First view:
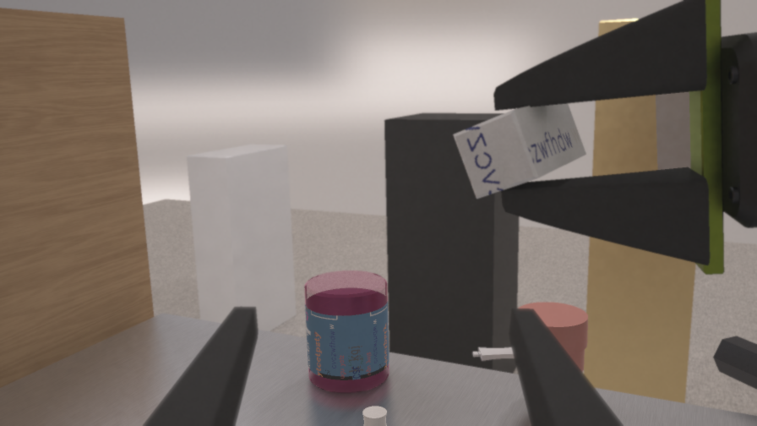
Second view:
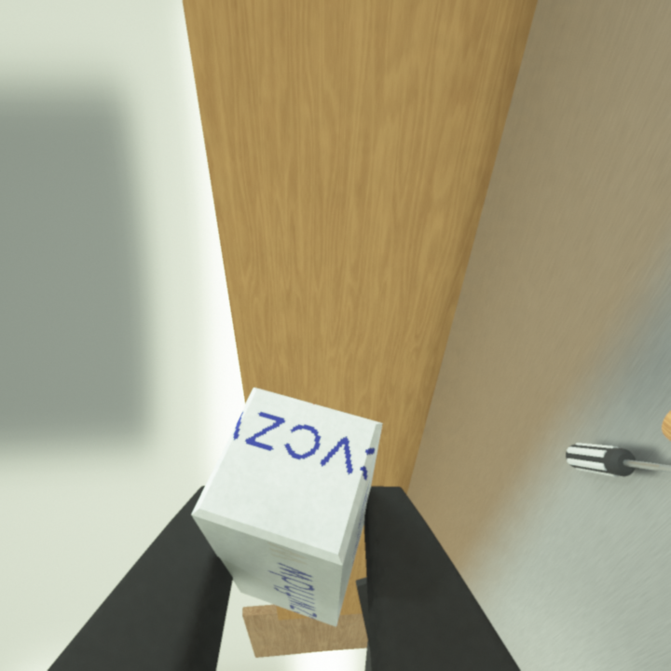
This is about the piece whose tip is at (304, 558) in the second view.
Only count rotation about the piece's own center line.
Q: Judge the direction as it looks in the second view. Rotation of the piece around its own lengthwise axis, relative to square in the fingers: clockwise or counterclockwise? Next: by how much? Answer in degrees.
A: 17° clockwise

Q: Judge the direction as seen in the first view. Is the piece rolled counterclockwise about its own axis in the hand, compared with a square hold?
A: Yes

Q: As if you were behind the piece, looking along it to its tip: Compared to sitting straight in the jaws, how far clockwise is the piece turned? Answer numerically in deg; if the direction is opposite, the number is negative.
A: 17

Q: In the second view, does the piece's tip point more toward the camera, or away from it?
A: Away
